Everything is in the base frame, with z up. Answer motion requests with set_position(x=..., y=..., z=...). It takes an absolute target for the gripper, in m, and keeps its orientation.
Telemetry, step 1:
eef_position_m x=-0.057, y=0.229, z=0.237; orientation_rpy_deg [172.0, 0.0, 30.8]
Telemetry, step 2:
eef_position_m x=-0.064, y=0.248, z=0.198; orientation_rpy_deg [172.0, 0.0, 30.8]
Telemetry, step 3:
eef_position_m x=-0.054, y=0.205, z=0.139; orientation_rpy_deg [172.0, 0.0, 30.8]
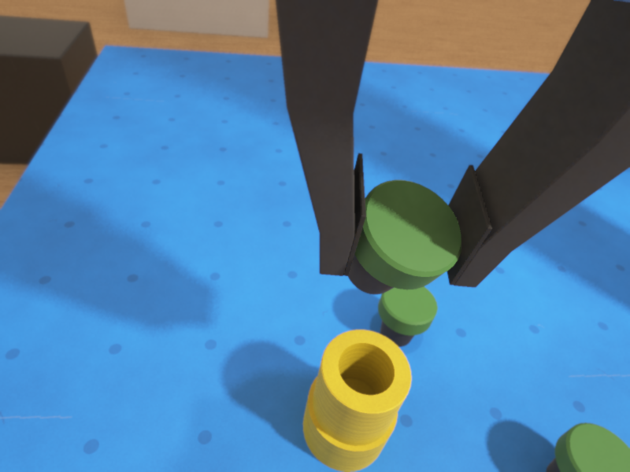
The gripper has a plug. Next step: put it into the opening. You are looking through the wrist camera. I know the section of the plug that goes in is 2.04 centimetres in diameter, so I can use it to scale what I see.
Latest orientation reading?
[172.0, 0.0, 30.8]
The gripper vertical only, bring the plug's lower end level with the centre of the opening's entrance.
set_position(x=-0.054, y=0.205, z=0.096)
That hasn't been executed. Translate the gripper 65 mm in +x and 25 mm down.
set_position(x=0.011, y=0.205, z=0.114)
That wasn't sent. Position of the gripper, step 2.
x=-0.064, y=0.248, z=0.198
